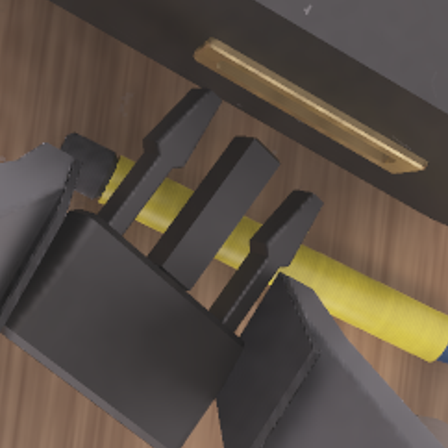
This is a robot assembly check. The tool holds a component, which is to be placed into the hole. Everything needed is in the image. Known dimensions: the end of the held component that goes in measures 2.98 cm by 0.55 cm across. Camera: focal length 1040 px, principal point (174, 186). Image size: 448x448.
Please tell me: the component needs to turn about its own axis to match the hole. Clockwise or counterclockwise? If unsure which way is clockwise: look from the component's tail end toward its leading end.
counterclockwise
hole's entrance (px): (305, 113)
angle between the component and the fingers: 69°
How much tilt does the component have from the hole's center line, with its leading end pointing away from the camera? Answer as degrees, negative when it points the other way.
7
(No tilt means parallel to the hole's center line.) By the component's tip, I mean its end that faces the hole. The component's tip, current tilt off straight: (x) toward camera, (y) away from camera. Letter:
y
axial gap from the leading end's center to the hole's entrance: 7.9 mm
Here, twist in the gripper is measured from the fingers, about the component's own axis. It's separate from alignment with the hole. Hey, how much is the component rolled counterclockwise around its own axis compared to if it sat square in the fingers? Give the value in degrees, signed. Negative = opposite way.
-21
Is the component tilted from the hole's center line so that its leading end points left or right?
right
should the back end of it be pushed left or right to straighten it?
right
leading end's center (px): (259, 147)
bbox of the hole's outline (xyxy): [213, 59, 398, 164]
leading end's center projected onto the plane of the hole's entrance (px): (283, 101)
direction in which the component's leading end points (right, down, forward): [0.58, -0.78, 0.22]
